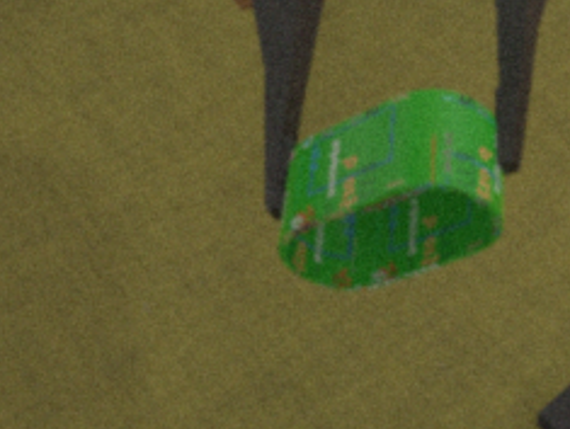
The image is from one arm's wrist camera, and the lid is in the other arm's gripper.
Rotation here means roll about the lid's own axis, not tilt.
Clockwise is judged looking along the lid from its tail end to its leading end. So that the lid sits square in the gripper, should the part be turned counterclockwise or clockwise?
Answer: counterclockwise
